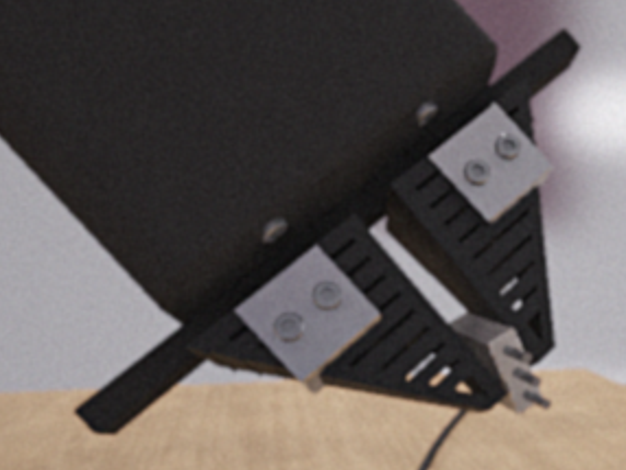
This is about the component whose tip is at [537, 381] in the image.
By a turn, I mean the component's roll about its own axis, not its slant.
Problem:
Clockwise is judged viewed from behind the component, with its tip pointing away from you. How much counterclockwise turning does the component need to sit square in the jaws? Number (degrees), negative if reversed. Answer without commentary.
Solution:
-12
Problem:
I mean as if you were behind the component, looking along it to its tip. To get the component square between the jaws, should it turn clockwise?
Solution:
yes
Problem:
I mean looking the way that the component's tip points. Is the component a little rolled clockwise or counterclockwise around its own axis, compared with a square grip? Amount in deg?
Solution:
counterclockwise, 12 deg
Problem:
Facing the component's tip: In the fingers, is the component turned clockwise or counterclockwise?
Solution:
clockwise
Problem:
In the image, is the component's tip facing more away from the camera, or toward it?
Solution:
toward
